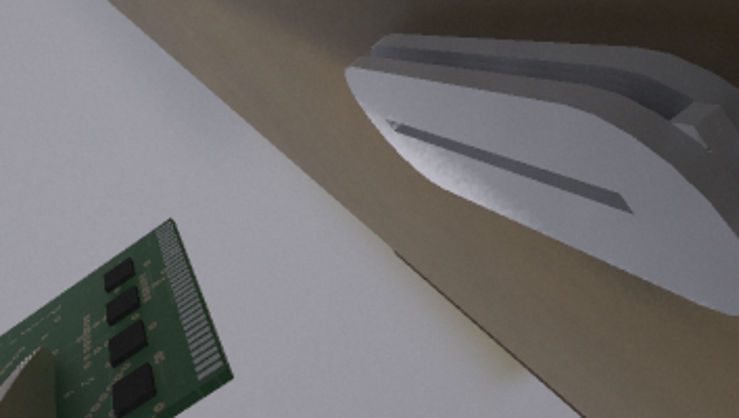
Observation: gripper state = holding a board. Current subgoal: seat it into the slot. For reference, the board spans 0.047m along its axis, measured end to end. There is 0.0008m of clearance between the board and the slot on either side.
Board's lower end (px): [195, 278]
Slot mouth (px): [476, 153]
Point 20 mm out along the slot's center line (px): [368, 238]
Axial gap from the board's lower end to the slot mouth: 44.6 mm
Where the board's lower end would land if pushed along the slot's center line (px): [422, 96]
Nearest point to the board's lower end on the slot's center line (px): [242, 336]
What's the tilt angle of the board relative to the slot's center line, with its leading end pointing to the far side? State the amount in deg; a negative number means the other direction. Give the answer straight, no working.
-1.0
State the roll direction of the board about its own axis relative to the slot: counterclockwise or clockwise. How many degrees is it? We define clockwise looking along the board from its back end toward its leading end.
1.0° clockwise
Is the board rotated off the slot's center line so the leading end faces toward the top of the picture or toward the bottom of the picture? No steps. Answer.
Down
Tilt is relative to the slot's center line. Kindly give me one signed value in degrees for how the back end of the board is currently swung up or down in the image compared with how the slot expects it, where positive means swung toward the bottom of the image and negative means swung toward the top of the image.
-4.7°
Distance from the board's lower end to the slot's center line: 11.7 mm
